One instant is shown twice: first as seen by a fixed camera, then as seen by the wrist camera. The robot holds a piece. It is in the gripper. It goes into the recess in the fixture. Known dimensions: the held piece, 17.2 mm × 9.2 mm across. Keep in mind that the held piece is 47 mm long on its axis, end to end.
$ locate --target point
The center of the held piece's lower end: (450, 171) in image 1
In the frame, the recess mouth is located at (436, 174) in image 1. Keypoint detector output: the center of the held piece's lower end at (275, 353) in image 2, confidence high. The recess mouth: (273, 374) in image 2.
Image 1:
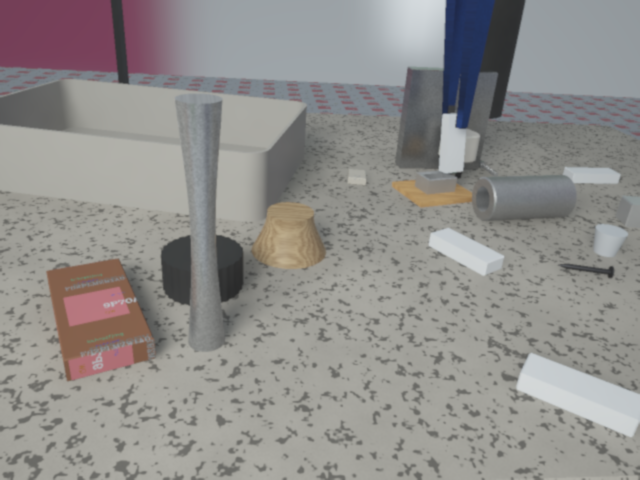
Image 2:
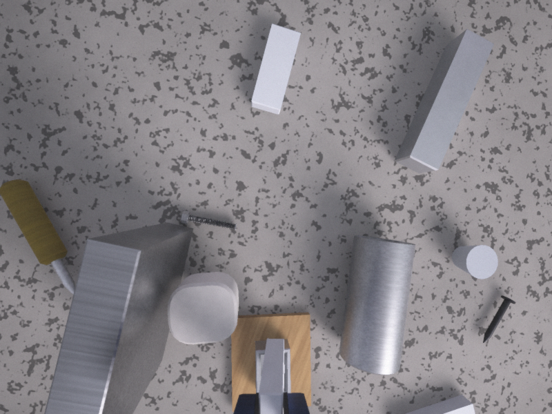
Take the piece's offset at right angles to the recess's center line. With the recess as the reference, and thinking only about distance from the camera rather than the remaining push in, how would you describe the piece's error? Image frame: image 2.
Closer to the camera than the target
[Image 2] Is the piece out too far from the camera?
No
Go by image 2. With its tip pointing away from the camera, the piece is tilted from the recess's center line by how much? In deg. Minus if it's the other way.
0
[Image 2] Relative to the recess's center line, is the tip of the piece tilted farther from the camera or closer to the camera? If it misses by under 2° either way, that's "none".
none
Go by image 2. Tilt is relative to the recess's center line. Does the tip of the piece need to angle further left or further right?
Further left
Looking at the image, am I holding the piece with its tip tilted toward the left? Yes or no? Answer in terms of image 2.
No
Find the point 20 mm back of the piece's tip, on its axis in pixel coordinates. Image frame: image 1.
(452, 147)
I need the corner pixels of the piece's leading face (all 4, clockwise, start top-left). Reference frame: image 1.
(439, 171), (456, 169), (461, 171), (445, 173)
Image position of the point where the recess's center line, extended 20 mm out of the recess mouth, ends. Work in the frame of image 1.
(440, 151)
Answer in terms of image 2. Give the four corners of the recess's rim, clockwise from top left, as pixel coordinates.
(261, 355), (285, 354), (285, 392), (261, 394)
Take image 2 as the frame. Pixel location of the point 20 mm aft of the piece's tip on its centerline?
(274, 375)
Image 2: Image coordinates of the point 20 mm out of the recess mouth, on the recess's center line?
(276, 397)
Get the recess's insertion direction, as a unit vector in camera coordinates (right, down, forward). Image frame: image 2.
[-0.09, 0.00, 1.00]
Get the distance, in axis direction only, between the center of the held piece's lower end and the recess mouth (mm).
2.5
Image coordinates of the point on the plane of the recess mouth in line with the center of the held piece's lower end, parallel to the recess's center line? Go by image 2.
(275, 351)
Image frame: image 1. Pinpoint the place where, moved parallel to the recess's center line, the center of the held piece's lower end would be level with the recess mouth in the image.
(450, 174)
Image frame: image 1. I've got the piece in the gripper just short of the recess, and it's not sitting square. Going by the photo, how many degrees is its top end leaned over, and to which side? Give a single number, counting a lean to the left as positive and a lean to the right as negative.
6°
